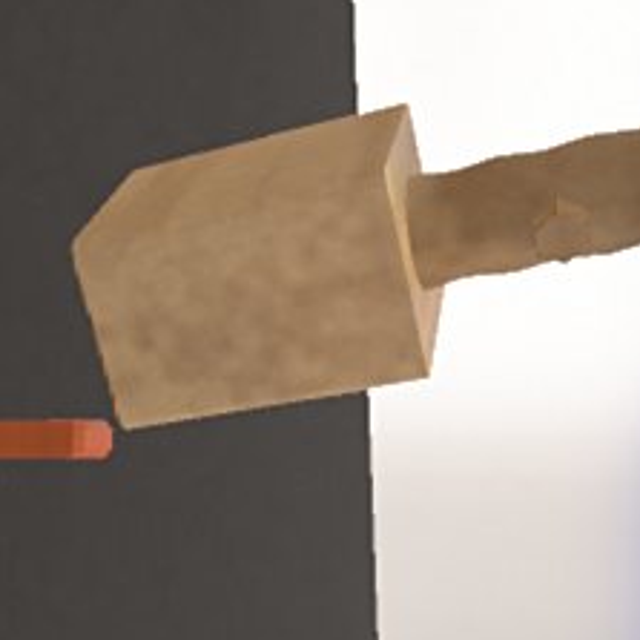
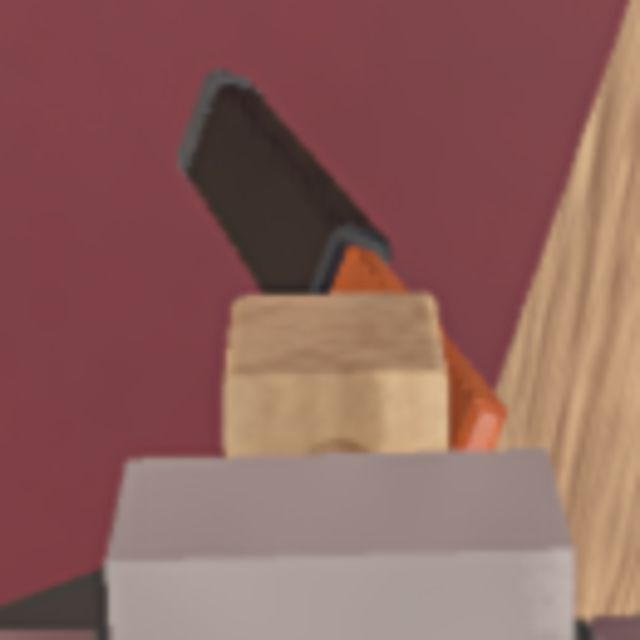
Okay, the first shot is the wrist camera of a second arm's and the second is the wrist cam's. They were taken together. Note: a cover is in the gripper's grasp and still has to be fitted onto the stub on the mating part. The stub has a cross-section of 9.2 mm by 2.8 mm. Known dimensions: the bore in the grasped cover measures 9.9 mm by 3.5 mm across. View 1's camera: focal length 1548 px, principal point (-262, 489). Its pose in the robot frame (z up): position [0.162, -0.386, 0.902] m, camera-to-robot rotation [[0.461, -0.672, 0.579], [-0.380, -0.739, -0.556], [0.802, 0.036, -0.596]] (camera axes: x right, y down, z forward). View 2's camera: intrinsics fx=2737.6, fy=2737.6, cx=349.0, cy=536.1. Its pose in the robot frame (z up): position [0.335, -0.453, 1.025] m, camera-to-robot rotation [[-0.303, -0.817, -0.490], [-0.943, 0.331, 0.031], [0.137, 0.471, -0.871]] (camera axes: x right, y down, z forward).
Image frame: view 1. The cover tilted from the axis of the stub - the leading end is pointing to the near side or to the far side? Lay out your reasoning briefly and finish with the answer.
If it were straight, the cover would be seen about 77° from end-on
It's seen about 74° from end-on
Its rear end leans 77 - 74 = 3° to the near side, so its leading end points to the far side
Answer: Far side
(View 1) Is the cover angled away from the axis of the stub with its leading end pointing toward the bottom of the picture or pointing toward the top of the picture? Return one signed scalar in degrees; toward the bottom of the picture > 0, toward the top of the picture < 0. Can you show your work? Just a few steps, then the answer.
Leading end at (126, 294)
30 mm back along its center line: (594, 195)
If it were straight, that would be at (600, 273)
The difference has a component of 77.3 px toward the top of the picture
At about 16.02 px/mm, that's 77.3 / 16.02 = 4.8 mm
Its rear end leans asin(4.8 / 30) = 9° that way, so its leading end points toward the bottom of the picture
Answer: 9
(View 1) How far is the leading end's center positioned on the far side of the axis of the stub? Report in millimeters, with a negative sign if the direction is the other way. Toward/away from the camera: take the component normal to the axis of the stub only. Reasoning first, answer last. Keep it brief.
View 1: leading end at (126, 294), stub at (98, 439)
View 2: leading end at (336, 435), stub at (469, 464)
Let g be the gap along the axis, d the offset away from view 1's camera, and s the offset downward in view 1
s ≈ -10.5 mm
In view 1 it looks 1.9 mm out along the axis: 0.97 g + 0.24 d + 0.01 s = 1.9
In view 2 it looks -6.1 mm across the axis (right is positive): 0.81 d + 0.58 s = -6.1
Solving: g = 2.1 mm, d = 0.0 mm
Answer: 0.0
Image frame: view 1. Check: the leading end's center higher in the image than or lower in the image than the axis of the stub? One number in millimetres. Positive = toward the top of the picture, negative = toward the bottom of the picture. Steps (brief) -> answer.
Leading end at (126, 294), stub at (98, 439)
Gap along the axis ≈ 2.1 mm
Pushed straight on, it lands at (98, 295)
Its miss has a component of 143.6 px toward the top of the picture
Scale that way ≈ 13.68 px/mm
Offset = 143.6 / 13.68 = 10.5 mm
Answer: 10.5
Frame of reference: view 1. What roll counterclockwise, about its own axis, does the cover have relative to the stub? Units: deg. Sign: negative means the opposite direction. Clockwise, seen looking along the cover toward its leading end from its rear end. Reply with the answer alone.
23
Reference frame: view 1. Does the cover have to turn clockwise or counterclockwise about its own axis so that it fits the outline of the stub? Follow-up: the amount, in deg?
23° clockwise
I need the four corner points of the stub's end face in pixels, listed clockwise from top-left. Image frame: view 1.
(84, 424), (113, 425), (112, 452), (83, 453)
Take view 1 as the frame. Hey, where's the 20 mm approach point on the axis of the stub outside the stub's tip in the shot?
(393, 438)
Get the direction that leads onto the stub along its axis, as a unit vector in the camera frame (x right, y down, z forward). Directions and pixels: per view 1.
[-0.89, -0.01, 0.46]
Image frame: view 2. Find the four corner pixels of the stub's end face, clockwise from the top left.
(479, 405), (505, 414), (460, 522), (434, 513)
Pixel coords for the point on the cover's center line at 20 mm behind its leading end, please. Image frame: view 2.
(339, 530)
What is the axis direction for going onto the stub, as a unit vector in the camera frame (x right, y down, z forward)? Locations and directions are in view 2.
[-0.18, -0.32, 0.93]
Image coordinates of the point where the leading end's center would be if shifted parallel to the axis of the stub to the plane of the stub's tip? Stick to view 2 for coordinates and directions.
(331, 426)
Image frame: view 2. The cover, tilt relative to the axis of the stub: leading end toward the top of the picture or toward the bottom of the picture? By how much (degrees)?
0°
